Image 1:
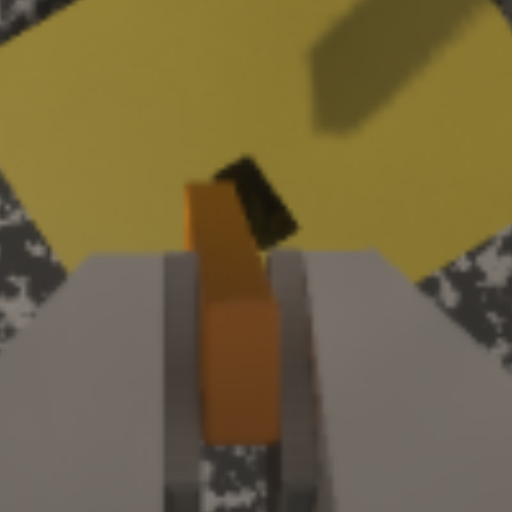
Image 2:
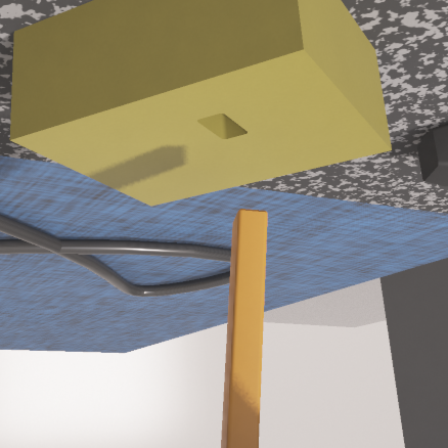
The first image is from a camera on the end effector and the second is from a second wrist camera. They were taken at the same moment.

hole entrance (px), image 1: [254, 203]
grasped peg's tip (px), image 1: [209, 229]
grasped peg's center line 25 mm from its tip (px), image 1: [219, 273]
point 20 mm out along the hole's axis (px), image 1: [242, 245]
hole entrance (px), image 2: [223, 126]
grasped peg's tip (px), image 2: [249, 216]
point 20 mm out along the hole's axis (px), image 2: [231, 235]
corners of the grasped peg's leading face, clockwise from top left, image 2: [238, 207], [268, 210], [259, 224], [232, 221]
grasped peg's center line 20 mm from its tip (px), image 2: [244, 335]
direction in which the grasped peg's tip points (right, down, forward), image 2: [0.07, -0.95, 0.30]
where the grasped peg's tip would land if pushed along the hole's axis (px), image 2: [242, 128]
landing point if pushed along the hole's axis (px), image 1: [222, 196]
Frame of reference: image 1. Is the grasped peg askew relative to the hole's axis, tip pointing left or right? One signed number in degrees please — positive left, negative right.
7
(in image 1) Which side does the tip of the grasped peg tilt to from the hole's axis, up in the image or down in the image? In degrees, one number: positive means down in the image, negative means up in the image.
4
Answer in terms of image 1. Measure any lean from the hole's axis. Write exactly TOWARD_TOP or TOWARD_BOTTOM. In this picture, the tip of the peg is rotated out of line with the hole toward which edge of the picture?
TOWARD_BOTTOM
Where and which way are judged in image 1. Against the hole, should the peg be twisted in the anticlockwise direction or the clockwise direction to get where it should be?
anticlockwise
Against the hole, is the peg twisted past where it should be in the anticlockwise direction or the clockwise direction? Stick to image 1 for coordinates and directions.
clockwise
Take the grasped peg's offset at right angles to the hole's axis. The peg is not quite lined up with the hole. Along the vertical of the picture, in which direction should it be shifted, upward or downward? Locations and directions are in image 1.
Downward
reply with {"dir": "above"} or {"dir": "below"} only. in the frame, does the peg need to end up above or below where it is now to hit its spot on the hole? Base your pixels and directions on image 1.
{"dir": "below"}
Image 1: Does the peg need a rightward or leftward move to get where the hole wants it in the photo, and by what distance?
Rightward, 3.5 mm
